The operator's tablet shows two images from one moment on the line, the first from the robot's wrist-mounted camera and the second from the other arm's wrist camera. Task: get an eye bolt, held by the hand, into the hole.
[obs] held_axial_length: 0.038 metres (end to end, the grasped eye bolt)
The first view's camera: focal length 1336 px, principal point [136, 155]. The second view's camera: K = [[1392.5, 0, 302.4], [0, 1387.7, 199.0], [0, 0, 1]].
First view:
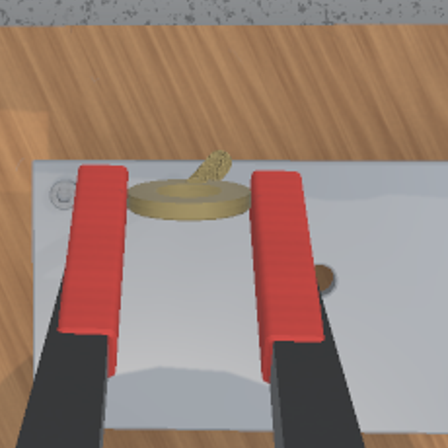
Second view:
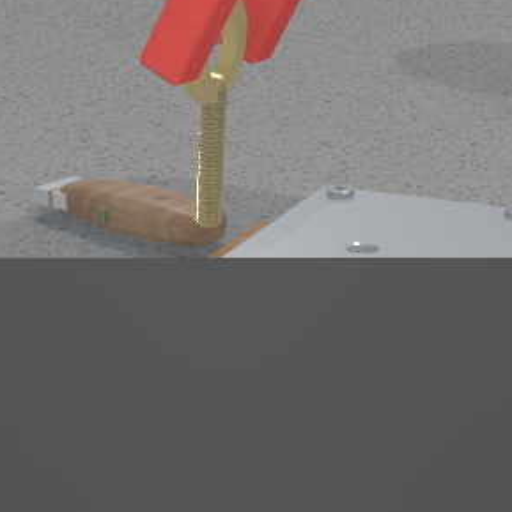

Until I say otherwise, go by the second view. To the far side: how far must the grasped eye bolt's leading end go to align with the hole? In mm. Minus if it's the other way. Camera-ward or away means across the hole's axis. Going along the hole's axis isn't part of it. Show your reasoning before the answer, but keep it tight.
Leading end at [208, 222], hole at [361, 247]
Gap along the axis ≈ 6.7 mm
Pushed straight in, it lands at [209, 262]
Its miss has a component of 14.8 px to the near side
Scale that way ≈ 2.02 px/mm
Offset = 14.8 / 2.02 = 7.3 mm
Final answer: +7.3
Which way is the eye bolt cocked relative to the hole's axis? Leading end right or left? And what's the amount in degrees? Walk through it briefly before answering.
Leading end at [208, 222]
20 mm back along its center line: [213, 104]
If it were straight, that would be at [206, 96]
The difference has a component of 8.1 px right
At about 6.65 px/mm, that's 8.1 / 6.65 = 1.2 mm
Its rear end leans asin(1.2 / 20) = 3° that way, so its leading end points left
Final answer: left, 3°
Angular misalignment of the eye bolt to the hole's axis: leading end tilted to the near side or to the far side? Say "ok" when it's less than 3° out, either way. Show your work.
If it were straight, the eye bolt would be seen about 73° from end-on
It's seen about 62° from end-on
Its rear end leans 73 - 62 = 11° to the near side, so its leading end points to the far side
Final answer: far side
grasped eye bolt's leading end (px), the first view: [220, 162]
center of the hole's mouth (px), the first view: [319, 280]
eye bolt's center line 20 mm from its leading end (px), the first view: [199, 186]
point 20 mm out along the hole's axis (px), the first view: [329, 299]
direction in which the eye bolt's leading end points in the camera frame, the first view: [0.21, -0.17, 0.96]
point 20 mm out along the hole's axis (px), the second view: [363, 128]
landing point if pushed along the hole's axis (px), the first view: [220, 160]
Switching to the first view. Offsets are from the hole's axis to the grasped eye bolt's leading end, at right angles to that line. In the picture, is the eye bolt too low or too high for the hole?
It's too high in the picture.
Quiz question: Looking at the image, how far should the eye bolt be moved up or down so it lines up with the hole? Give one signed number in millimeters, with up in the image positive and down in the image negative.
-19.6 mm
